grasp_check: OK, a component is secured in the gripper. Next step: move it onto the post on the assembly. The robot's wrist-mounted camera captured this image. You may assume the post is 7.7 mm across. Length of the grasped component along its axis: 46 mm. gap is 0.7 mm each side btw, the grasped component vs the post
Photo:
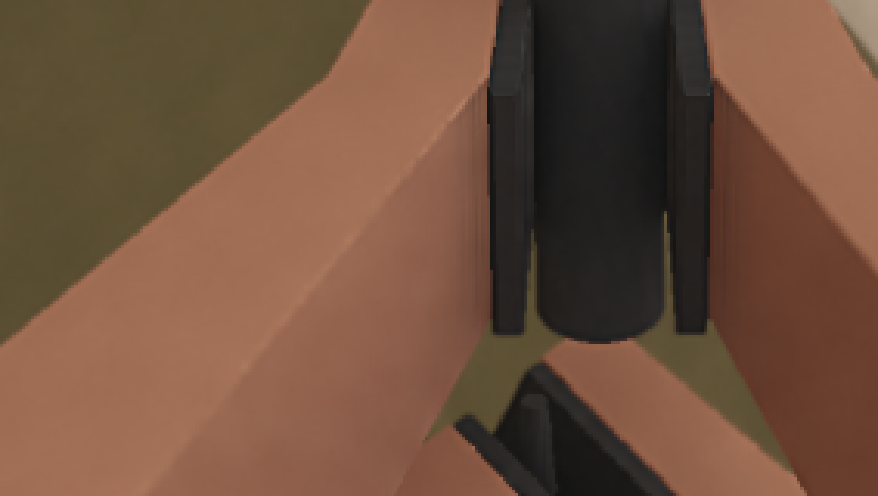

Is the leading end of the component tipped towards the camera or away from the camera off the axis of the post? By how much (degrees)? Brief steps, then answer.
Leading end at [600, 308]
20 mm back along its center line: [600, 96]
If it were straight, that would be at [600, 96]
The difference has a component of 0.0 px away from the camera
At about 5.28 px/mm, that's 0.0 / 5.28 = 0.0 mm
Its back end leans asin(0.0 / 20) = 0° that way
=> 0°

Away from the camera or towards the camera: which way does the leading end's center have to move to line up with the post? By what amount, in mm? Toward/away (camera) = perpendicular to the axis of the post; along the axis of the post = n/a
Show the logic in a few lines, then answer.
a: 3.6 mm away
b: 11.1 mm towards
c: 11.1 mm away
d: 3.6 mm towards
Leading end at [600, 308], post at [534, 400]
Gap along the axis ≈ 11.7 mm
Pushed straight on, it lands at [600, 424]
Its miss has a component of 24.7 px towards the camera
Scale that way ≈ 6.95 px/mm
Offset = 24.7 / 6.95 = 3.6 mm
=> a

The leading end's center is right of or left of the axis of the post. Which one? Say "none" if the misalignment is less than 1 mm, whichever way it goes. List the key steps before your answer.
Leading end at [600, 308], post at [534, 400]
Gap along the axis ≈ 11.7 mm
Pushed straight on, it lands at [600, 424]
Its miss has a component of 65.2 px right
Scale that way ≈ 11.25 px/mm
Offset = 65.2 / 11.25 = 5.8 mm
=> Right

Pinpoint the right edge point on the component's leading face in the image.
[664, 307]

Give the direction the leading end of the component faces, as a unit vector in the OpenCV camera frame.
[0.00, 0.96, 0.29]

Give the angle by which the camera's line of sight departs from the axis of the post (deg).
55°
